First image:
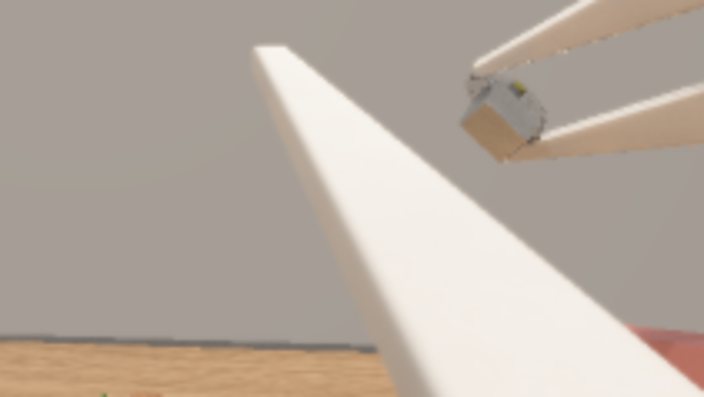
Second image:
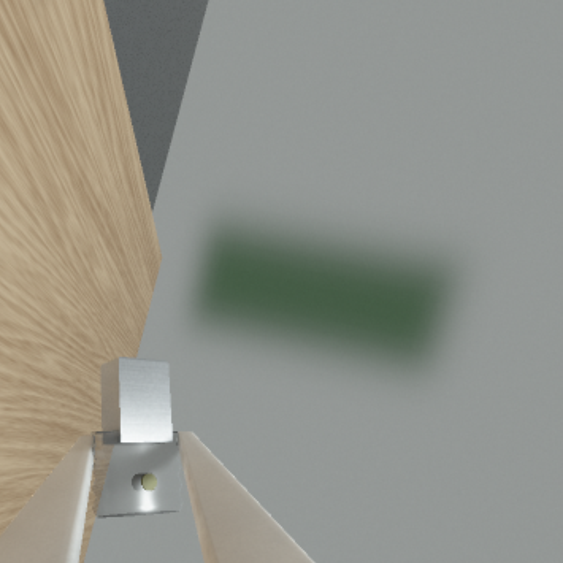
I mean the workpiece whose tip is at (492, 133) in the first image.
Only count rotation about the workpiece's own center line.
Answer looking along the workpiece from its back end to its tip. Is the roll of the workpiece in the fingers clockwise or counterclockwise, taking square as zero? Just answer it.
Clockwise
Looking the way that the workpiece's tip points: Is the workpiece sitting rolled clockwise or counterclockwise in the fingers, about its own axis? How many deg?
29° clockwise
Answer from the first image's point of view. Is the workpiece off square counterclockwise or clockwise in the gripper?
Counterclockwise
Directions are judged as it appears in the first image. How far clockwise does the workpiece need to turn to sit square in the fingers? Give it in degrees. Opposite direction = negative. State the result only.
29
